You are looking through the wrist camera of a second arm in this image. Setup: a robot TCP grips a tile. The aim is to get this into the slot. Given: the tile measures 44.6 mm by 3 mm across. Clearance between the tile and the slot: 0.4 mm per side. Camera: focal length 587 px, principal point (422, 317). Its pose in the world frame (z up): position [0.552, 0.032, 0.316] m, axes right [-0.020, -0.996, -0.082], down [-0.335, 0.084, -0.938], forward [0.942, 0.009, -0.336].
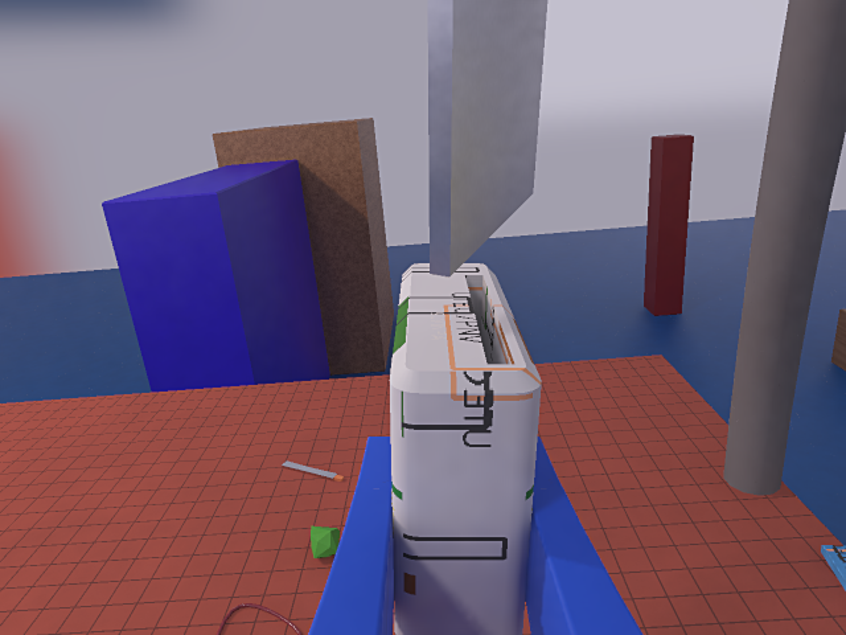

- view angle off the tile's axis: 71°
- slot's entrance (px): (484, 310)
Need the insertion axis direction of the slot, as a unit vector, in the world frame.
[0.00, 0.08, -1.00]
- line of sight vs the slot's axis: 71°
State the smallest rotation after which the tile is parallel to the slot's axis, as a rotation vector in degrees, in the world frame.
[1, 8, 1]
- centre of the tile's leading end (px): (490, 227)
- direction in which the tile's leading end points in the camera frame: [0.01, 0.89, 0.46]
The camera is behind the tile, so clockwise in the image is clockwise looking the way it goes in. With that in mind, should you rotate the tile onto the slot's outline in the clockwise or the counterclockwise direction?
Rotate it in the counterclockwise direction.
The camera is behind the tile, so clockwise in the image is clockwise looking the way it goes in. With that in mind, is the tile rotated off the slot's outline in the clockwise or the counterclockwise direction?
It's rotated off in the clockwise direction.
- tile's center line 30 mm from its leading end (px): (499, 26)
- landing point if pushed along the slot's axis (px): (487, 308)
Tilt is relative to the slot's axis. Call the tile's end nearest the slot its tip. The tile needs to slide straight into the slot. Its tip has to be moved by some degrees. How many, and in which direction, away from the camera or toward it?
8 degrees, toward the camera.
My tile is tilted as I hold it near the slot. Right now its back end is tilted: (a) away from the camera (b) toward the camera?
b
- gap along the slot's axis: 14.2 mm
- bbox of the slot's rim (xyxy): [464, 275, 515, 364]
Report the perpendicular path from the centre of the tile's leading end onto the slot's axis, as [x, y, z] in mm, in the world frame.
[-1.2, 0.6, 0.1]
